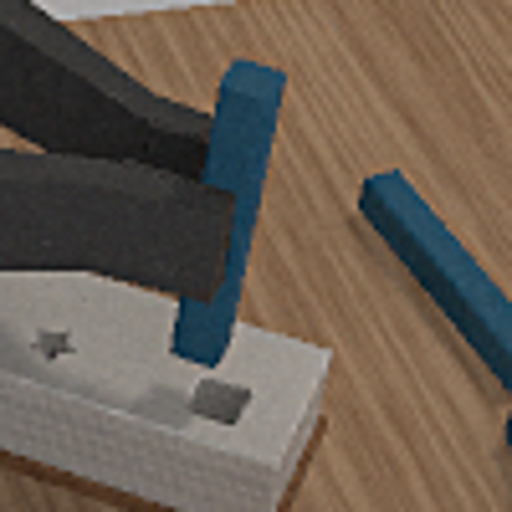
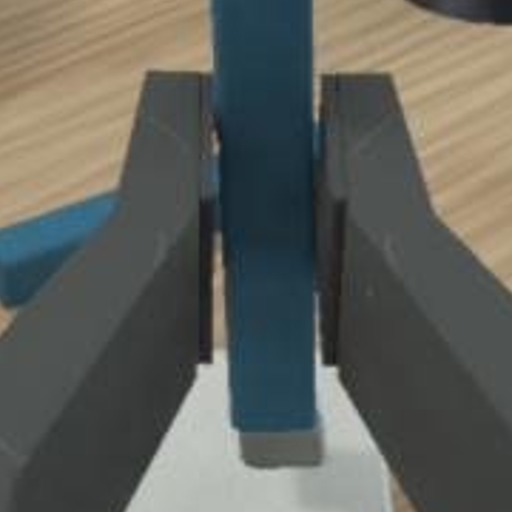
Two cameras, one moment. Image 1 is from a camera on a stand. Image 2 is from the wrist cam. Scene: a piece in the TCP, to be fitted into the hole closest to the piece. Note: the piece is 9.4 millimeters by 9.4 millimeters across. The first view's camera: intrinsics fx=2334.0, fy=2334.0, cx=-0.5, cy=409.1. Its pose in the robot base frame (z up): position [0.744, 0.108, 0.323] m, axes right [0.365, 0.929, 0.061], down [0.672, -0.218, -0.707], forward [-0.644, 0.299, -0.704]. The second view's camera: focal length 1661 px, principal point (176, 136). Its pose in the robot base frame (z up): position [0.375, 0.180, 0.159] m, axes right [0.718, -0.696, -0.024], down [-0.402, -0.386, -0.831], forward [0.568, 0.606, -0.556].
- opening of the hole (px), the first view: (218, 399)
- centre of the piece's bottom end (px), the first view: (200, 346)
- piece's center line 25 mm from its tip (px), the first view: (221, 241)
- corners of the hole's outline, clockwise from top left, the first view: (201, 374), (252, 391), (235, 425), (183, 408)
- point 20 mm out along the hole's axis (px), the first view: (232, 320)
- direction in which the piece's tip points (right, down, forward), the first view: [-0.09, 0.72, 0.69]
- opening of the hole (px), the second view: (282, 434)
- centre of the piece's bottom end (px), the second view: (272, 402)
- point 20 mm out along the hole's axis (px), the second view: (284, 300)
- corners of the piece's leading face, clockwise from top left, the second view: (229, 374), (313, 373), (317, 431), (229, 432)
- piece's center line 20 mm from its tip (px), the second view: (268, 257)
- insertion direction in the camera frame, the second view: [0.02, 0.83, 0.56]
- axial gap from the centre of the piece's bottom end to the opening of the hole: 10.0 mm
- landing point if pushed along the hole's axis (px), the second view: (271, 467)
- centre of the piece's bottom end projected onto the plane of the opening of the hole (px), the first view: (193, 385)
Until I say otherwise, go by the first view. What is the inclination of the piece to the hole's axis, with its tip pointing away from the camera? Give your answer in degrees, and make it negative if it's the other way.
-1
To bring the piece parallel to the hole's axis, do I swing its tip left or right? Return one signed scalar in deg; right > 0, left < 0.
1
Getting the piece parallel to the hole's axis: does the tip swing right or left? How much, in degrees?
1° right
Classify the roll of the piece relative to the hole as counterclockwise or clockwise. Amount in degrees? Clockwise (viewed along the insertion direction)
1° clockwise
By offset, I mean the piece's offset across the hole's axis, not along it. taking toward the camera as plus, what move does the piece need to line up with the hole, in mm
+2.6 mm
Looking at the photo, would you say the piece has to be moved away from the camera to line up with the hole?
No
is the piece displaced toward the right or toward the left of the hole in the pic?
toward the left
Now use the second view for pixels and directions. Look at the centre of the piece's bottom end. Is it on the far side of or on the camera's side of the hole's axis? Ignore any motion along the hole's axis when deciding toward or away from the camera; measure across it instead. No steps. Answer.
camera's side
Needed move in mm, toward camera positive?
-5.4 mm
